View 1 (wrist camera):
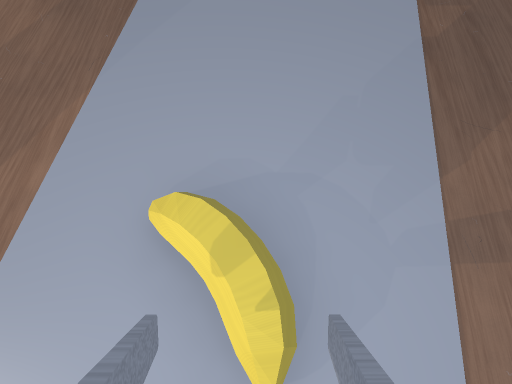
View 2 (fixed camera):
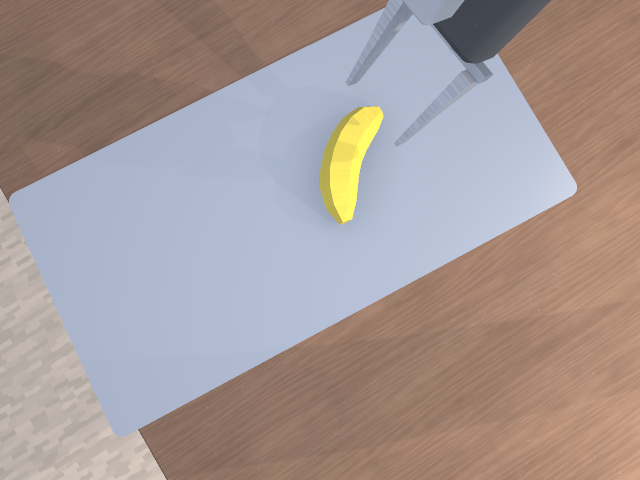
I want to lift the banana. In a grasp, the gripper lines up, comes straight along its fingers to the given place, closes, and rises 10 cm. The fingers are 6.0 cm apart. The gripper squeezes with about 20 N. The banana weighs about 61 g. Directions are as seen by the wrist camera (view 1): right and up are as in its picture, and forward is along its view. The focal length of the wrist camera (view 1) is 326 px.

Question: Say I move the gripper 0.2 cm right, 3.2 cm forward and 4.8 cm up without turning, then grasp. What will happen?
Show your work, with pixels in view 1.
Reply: Open fingertips: (183, 193) and (316, 193)
Their height above the table: 4.2 cm
Way in: clear.
Between the pads: nothing. They close 1.2 cm short of it.
Answer: The fingers miss it, and close on air.

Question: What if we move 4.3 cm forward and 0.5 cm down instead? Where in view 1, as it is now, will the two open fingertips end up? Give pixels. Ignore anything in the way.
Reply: (184, 302) and (308, 302)

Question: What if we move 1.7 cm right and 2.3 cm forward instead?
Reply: (213, 307) and (355, 307)
